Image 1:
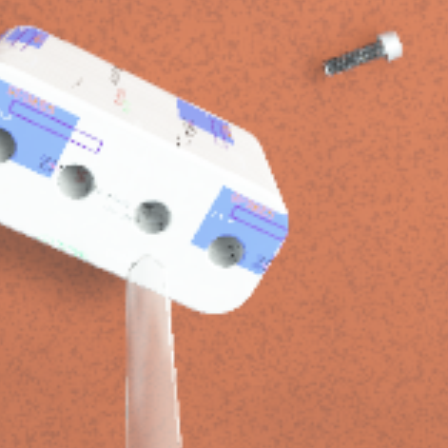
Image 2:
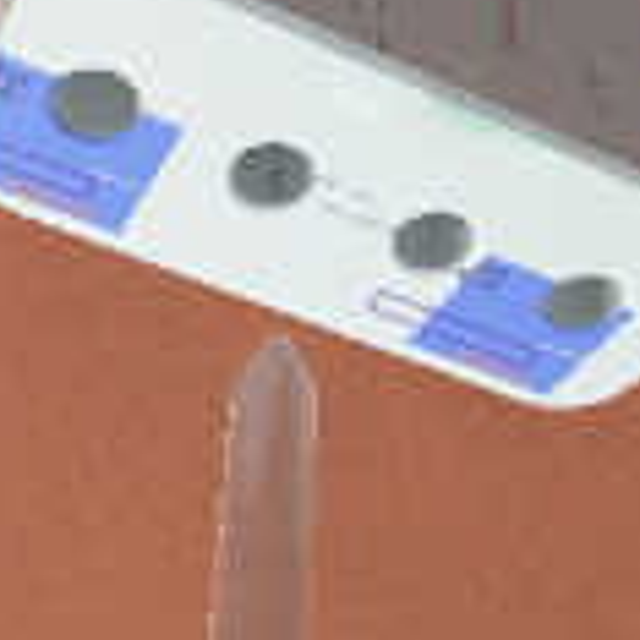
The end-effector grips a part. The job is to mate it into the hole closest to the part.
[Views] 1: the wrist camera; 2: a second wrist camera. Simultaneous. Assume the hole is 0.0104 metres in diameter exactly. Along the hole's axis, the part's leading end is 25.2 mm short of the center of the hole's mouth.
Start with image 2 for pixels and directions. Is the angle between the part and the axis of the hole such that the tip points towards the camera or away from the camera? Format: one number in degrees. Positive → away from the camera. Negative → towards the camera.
+2
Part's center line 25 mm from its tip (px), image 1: [148, 315]
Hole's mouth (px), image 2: [273, 179]
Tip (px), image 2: [278, 338]
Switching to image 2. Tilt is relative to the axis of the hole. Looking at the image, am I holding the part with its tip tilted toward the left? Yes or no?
No
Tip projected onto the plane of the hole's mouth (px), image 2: [281, 185]
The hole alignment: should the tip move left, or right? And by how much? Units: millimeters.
1.0 mm left
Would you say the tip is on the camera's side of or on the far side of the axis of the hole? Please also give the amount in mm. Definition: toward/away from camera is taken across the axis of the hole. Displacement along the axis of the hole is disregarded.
1.0 mm to the far side
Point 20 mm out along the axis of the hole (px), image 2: [270, 298]
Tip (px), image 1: [146, 257]
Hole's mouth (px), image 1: [151, 218]
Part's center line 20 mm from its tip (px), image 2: [269, 479]
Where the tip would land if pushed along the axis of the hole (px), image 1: [148, 215]
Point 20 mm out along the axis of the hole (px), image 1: [150, 251]
